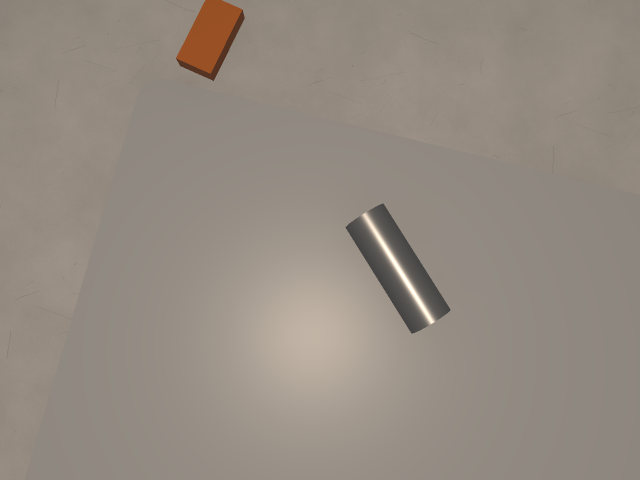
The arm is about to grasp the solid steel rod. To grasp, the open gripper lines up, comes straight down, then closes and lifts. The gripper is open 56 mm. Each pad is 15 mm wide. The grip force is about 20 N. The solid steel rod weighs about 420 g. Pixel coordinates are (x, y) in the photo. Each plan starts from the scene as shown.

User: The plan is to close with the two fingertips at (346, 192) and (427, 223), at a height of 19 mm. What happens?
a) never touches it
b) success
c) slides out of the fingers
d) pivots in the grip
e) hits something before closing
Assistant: c

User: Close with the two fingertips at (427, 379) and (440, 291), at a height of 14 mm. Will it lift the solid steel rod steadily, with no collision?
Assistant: No
